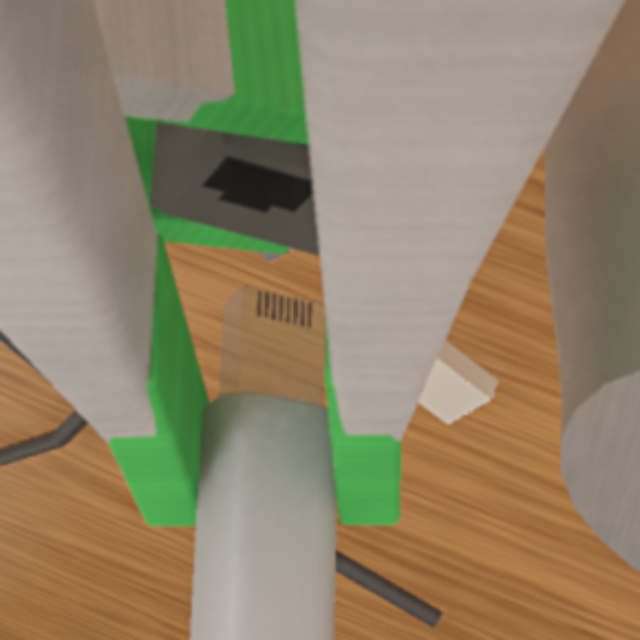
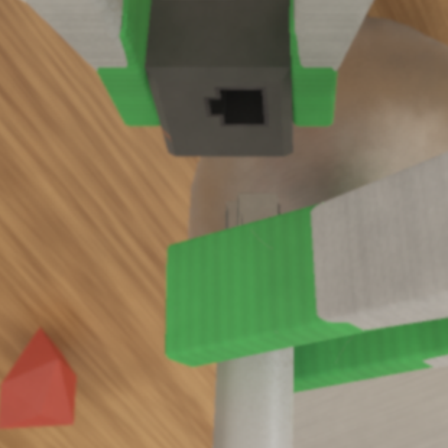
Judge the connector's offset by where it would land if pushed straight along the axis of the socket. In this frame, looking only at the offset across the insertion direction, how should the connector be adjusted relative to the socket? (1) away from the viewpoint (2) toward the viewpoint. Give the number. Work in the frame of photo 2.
2
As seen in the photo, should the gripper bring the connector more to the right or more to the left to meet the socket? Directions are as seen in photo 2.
It should bring it more to the left.
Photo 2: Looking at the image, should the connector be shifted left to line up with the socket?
Yes
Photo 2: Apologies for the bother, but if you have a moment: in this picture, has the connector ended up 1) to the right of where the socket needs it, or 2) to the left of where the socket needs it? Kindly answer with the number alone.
1
